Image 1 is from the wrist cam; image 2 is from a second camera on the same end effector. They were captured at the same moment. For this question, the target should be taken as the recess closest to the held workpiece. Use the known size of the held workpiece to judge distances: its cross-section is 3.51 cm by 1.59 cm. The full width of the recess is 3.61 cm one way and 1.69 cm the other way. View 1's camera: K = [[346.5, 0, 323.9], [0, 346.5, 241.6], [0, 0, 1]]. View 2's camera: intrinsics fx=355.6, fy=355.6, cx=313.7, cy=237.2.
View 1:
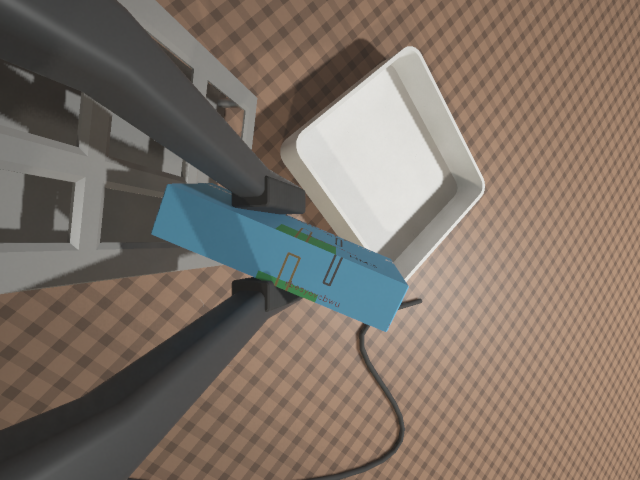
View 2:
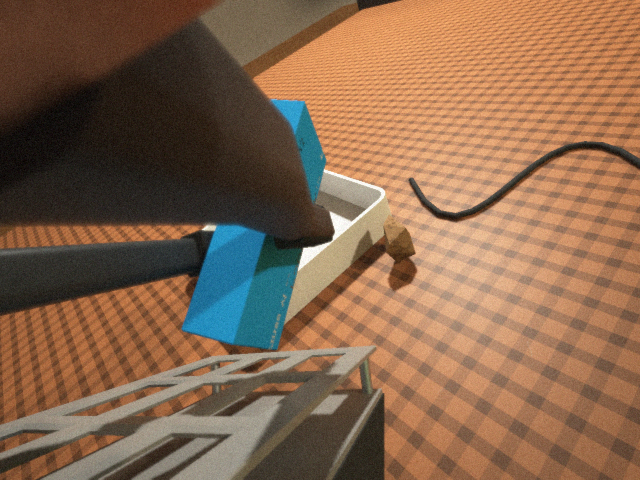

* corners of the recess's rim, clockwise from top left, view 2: (198, 413), (265, 377), (309, 376), (255, 413)
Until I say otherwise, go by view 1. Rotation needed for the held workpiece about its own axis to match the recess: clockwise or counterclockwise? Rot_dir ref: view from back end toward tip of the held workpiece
clockwise
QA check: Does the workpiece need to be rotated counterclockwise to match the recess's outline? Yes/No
No
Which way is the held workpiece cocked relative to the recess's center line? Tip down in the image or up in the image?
up
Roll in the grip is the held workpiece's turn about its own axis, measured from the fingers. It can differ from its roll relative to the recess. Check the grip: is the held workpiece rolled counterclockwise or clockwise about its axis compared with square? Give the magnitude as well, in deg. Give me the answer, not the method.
counterclockwise, 11 degrees
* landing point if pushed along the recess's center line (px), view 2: (239, 394)
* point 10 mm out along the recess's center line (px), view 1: (172, 222)
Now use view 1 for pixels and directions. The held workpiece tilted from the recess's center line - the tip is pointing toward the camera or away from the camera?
toward
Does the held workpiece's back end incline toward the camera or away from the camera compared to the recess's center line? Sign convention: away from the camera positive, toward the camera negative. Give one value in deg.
15
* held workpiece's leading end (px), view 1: (184, 204)
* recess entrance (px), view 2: (261, 392)
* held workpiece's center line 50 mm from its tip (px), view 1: (319, 261)
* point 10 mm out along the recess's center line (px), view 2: (258, 357)
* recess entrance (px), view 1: (148, 219)
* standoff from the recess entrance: 15 mm
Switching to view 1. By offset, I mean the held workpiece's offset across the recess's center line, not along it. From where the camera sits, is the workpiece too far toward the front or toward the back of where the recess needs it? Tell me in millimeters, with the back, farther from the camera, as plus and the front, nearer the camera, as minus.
-2 mm
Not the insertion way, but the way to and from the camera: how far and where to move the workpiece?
2 mm farther from the camera
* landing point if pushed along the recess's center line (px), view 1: (146, 200)
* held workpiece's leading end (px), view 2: (234, 342)
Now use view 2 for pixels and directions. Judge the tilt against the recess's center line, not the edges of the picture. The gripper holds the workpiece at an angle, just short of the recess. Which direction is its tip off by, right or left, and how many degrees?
Left, 21 degrees
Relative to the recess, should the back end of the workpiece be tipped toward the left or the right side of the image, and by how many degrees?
Toward the left side, 21 degrees
